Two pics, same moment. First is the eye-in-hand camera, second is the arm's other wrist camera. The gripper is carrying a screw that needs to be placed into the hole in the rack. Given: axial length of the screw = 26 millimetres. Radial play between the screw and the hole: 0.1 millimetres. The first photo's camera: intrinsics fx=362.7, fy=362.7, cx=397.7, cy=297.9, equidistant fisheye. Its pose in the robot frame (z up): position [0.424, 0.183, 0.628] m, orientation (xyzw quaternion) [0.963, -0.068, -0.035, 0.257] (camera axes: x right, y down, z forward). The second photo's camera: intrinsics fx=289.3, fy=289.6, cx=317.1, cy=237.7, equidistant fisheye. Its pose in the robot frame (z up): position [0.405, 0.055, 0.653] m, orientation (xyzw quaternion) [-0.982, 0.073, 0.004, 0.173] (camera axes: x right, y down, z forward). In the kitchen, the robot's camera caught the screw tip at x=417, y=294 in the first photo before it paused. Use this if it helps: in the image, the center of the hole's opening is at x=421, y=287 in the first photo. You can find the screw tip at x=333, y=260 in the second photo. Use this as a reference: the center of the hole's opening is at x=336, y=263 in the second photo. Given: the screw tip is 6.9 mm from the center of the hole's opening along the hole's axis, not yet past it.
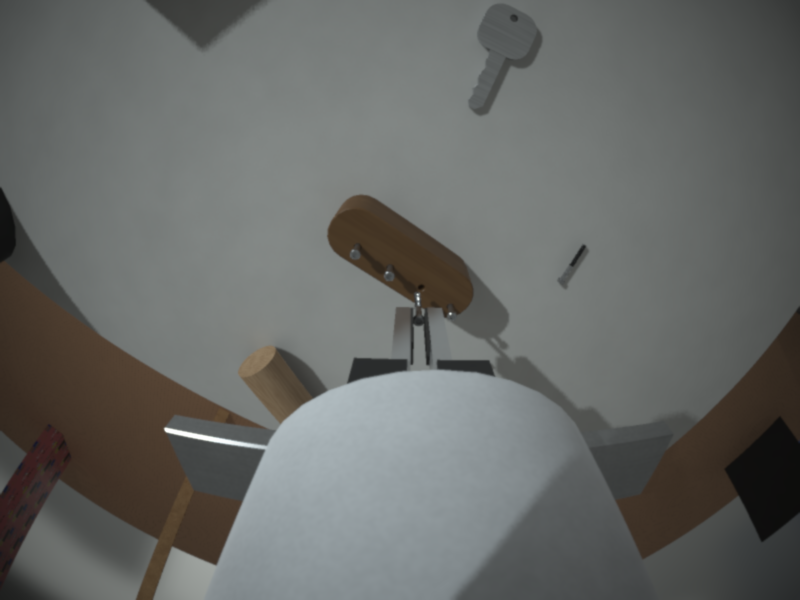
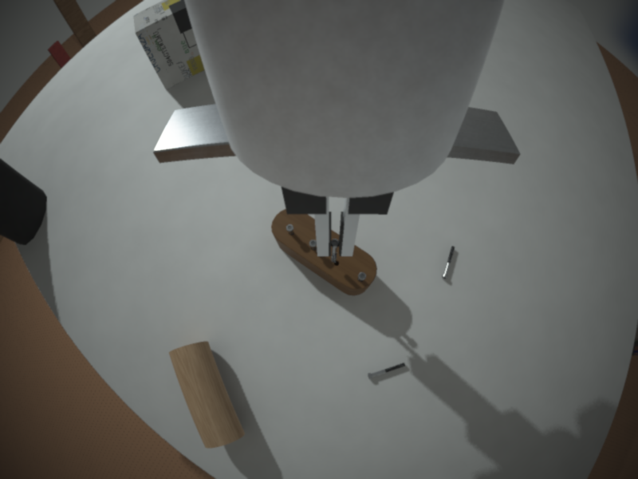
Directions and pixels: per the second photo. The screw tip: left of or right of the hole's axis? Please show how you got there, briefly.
Leading end at x=333, y=260, hole at x=336, y=263
Gap along the axis ≈ 6.9 mm
Pushed straight in, it lands at x=333, y=263
Its miss has a component of 3.3 px left
Scale that way ≈ 1.57 px/mm
Offset = 3.3 / 1.57 = 2.1 mm
=> Left

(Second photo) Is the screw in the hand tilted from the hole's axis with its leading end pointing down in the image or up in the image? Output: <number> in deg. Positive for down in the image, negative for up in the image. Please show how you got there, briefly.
Leading end at x=333, y=260
20 mm back along its center line: x=334, y=247
If it were straight, that would be at x=334, y=250
The difference has a component of 3.3 px up in the image
At about 1.74 px/mm, that's 3.3 / 1.74 = 1.9 mm
Its rear end leans asin(1.9 / 20) = 5° that way, so its leading end points down in the image
=> 5

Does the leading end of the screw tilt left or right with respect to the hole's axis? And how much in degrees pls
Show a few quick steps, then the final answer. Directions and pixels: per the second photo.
Leading end at x=333, y=260
20 mm back along its center line: x=334, y=247
If it were straight, that would be at x=334, y=250
The difference has a component of 0.3 px right
At about 1.82 px/mm, that's 0.3 / 1.82 = 0.2 mm
Its rear end leans asin(0.2 / 20) = 1° that way, so its leading end points left
=> Left, 1°

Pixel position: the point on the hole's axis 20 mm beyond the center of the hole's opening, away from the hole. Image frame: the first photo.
x=422, y=309

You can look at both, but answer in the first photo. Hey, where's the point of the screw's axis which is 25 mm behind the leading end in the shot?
x=418, y=320

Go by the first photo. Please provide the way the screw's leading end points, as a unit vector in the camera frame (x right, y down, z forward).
[0.02, -0.41, 0.91]

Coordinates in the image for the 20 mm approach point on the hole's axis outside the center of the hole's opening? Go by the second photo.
x=337, y=254

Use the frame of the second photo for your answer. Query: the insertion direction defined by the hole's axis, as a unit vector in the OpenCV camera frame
[0.03, 0.34, 0.94]

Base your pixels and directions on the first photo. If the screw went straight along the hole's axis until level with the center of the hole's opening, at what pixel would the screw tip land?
x=417, y=287
